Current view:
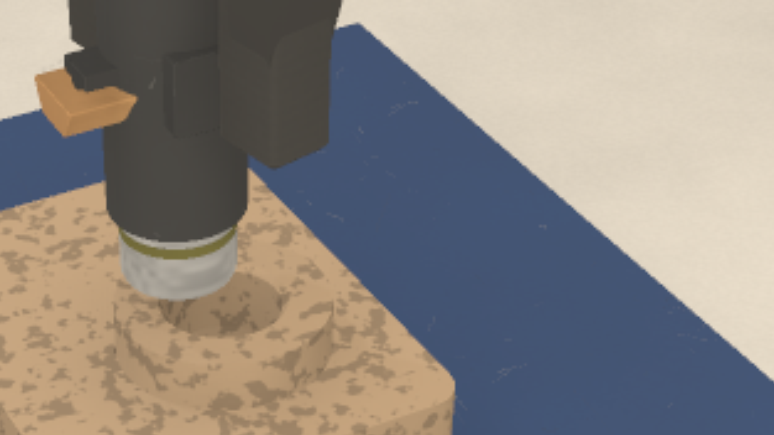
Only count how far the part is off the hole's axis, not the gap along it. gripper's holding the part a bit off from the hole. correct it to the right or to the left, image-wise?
to the right

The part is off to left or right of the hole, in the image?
Left

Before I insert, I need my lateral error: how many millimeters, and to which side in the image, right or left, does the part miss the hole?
5 mm, left
